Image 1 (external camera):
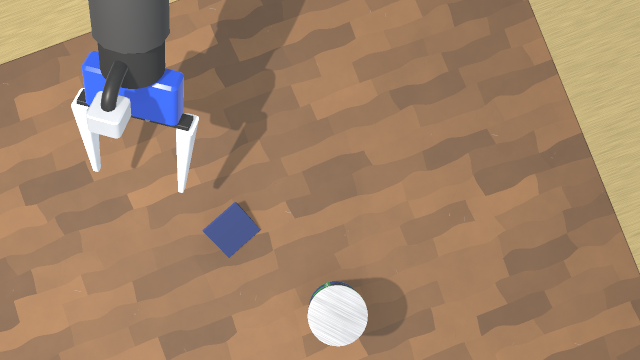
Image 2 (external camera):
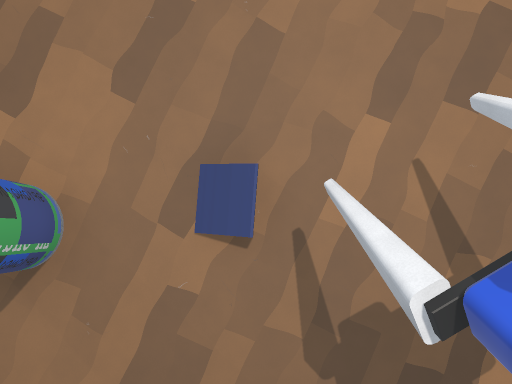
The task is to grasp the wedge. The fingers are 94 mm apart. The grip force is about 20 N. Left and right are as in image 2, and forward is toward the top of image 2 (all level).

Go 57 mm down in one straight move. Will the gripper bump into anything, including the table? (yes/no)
no
